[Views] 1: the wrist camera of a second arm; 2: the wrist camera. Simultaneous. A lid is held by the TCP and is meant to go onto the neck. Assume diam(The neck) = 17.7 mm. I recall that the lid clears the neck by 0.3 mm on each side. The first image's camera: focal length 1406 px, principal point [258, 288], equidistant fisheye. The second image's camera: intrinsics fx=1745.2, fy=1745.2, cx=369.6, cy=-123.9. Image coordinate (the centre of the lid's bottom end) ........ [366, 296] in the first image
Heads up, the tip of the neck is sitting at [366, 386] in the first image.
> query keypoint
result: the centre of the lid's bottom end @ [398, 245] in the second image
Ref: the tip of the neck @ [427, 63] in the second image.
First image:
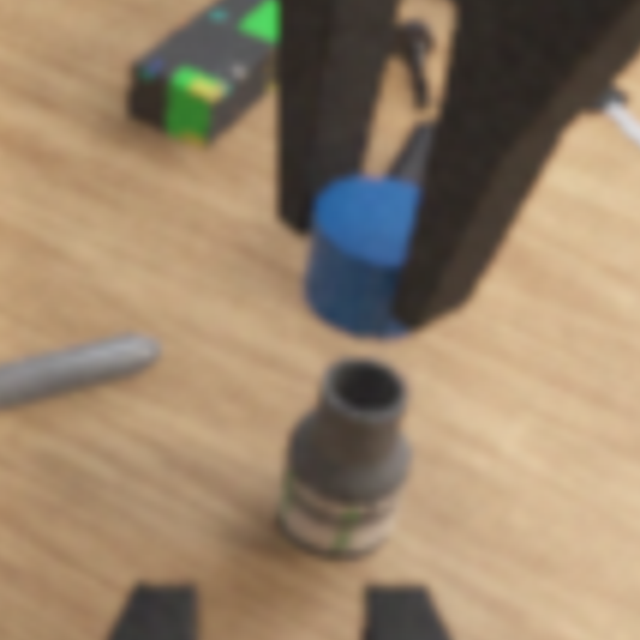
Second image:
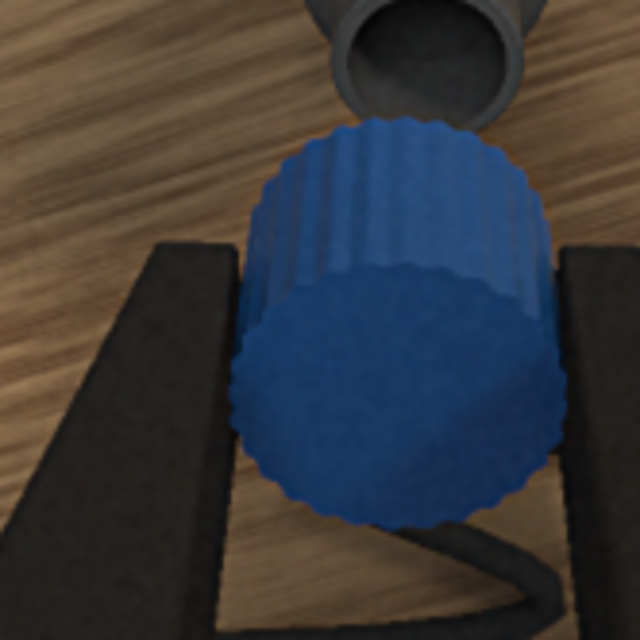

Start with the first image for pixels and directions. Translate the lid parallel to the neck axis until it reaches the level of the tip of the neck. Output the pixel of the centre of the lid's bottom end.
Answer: [345, 384]

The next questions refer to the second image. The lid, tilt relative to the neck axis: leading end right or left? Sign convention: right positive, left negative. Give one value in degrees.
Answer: 0

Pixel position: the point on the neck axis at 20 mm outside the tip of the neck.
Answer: [430, 192]

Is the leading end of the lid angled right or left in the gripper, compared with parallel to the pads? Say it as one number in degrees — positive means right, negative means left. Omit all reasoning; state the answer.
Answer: 0

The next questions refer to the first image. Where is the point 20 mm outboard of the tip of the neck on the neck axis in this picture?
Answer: [385, 309]

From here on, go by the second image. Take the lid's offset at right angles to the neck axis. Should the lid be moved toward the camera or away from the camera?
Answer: toward the camera

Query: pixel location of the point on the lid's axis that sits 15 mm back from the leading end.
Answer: [398, 373]

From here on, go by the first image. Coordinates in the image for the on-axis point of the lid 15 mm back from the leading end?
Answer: [381, 232]

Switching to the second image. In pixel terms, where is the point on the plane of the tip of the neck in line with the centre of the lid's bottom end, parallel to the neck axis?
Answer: [399, 93]

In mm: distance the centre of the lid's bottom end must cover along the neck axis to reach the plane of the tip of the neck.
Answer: 22.7 mm
